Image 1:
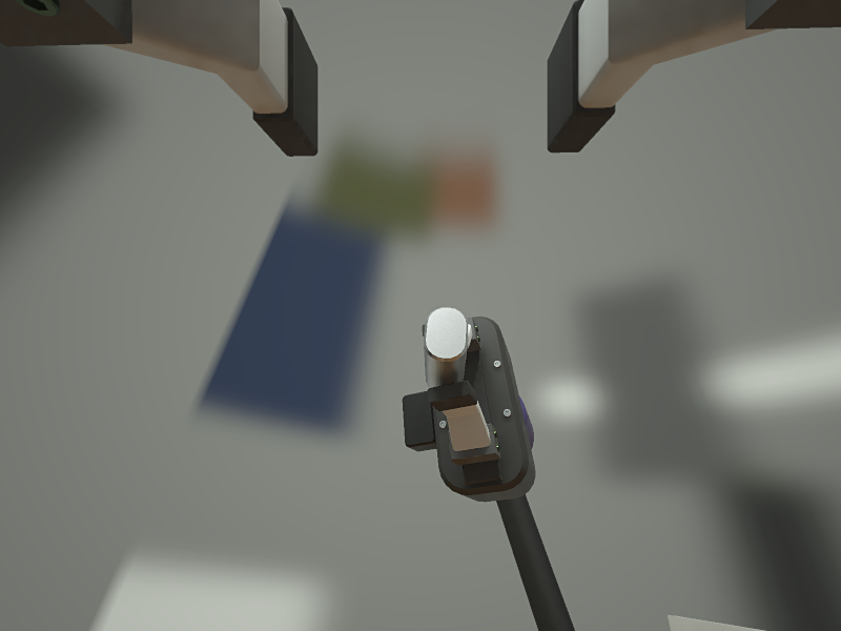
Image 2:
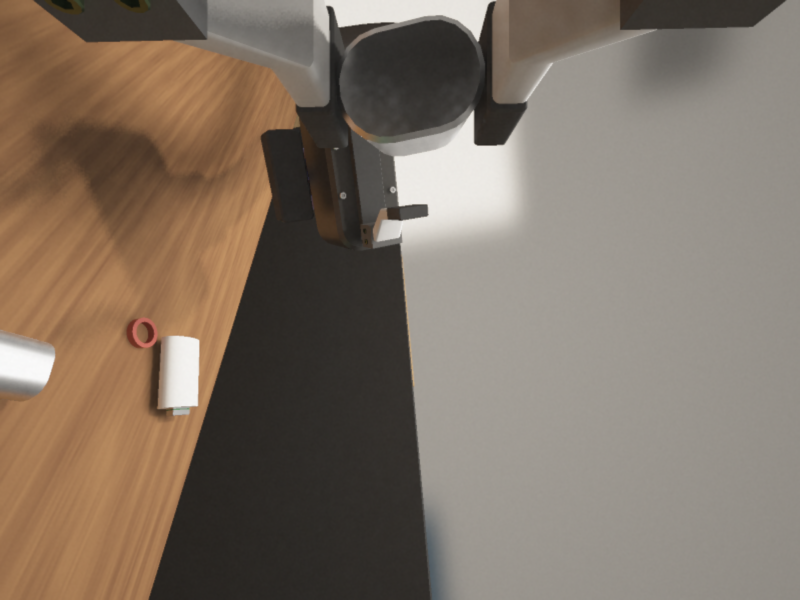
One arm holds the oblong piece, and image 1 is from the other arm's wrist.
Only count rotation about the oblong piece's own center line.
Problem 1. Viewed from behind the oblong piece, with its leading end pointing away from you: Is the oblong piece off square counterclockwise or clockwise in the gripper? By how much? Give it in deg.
Counterclockwise, 10°
